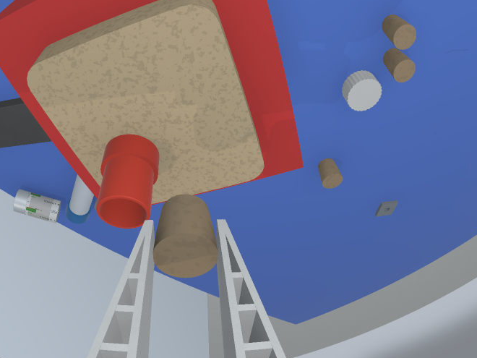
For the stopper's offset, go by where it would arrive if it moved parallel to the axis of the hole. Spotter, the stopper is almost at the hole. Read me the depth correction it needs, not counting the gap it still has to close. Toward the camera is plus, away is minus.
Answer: -16.8 mm
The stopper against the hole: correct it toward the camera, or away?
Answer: away
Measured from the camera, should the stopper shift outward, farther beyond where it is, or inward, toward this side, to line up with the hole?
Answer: Outward
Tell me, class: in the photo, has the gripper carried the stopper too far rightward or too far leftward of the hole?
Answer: It has carried it too far rightward.
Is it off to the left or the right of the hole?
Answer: right
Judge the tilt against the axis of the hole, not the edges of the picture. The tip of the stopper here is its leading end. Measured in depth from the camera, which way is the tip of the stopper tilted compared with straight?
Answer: Away from the camera
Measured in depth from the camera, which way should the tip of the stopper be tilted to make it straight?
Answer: Toward the camera
